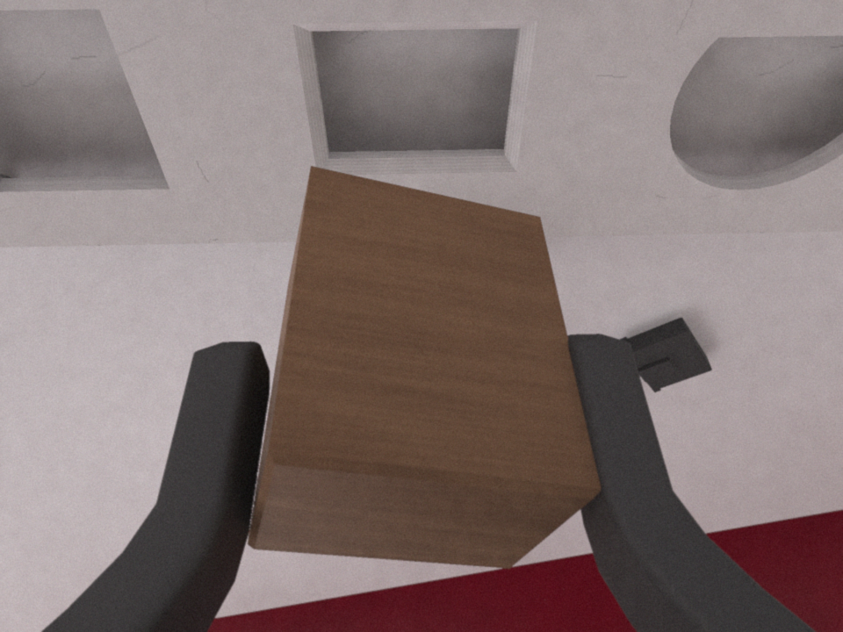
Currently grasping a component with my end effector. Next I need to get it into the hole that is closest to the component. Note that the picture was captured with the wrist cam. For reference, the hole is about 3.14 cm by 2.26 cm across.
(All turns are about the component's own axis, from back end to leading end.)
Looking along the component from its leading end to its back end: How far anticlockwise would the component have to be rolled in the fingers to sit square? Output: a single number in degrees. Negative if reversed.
-17
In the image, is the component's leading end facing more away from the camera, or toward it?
away
